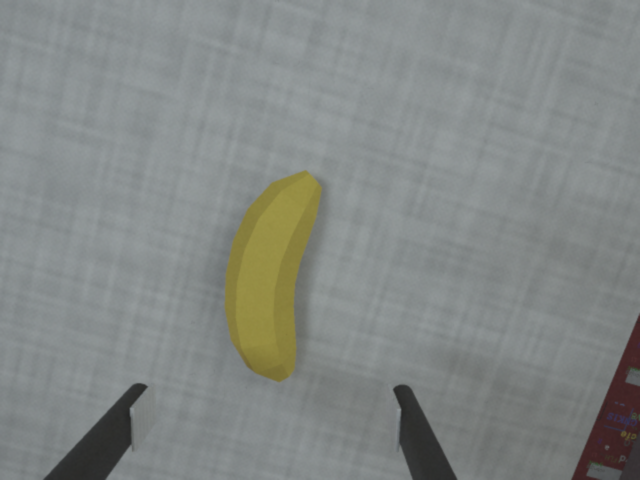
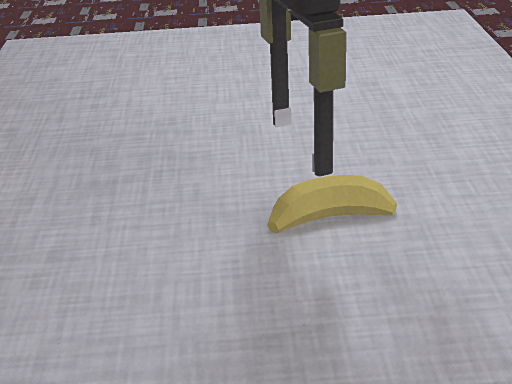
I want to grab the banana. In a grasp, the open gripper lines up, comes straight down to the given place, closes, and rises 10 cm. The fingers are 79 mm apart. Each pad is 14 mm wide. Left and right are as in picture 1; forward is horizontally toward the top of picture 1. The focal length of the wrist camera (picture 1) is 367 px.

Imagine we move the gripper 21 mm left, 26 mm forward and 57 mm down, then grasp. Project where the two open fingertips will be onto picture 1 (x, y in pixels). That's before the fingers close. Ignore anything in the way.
(159, 285) and (322, 287)

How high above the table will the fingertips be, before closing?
19 mm

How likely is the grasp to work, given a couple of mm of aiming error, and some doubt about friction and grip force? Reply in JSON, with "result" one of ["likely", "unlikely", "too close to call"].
{"result": "too close to call"}

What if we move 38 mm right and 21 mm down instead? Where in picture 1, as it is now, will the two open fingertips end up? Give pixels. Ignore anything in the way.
(273, 371) and (468, 372)

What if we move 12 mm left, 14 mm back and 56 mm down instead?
(181, 365) and (339, 366)

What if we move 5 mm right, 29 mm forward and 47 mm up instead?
(75, 400) and (456, 402)

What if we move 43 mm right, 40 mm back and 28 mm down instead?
(287, 451) and (468, 451)
